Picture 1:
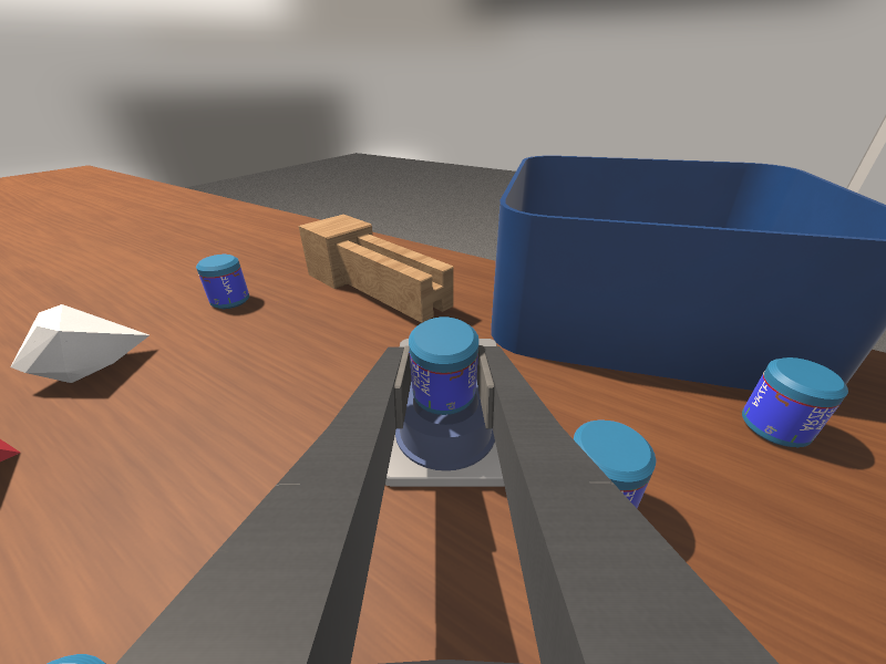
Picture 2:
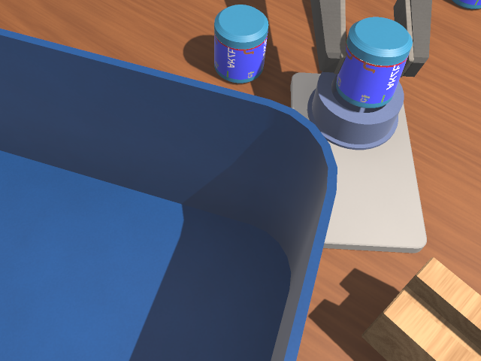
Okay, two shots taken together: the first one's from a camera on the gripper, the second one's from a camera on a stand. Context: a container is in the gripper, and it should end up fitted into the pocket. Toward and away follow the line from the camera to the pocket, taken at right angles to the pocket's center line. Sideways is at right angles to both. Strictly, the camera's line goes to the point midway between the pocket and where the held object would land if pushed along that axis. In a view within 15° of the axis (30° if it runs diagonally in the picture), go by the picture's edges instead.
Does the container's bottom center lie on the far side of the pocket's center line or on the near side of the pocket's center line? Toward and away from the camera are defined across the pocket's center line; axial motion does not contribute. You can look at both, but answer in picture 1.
far side
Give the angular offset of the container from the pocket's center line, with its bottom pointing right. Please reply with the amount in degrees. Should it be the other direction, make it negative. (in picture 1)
-0.1
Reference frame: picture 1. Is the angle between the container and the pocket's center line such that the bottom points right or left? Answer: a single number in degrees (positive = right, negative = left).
-0.1
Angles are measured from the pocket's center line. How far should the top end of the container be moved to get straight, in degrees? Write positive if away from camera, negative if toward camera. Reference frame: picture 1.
+6.4°
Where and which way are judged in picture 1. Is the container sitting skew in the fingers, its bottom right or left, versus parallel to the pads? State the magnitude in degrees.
0.0°
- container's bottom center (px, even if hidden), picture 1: (444, 393)
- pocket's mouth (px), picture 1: (445, 400)
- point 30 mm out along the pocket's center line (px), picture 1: (445, 337)
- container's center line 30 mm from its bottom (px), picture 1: (443, 335)
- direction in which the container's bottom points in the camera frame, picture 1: [0.01, 0.77, 0.64]
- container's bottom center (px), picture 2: (363, 91)
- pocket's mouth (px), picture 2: (360, 90)
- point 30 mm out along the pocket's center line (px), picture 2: (379, 37)
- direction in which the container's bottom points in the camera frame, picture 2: [-0.05, 0.62, 0.78]
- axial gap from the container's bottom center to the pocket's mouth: 1.7 mm
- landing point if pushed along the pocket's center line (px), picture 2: (362, 94)
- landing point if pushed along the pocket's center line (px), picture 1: (444, 396)
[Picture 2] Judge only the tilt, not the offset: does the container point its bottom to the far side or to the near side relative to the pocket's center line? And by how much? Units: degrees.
near side, 6.0°
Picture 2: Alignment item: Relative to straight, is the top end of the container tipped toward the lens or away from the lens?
The top end is tipped 6.0° away from the lens.
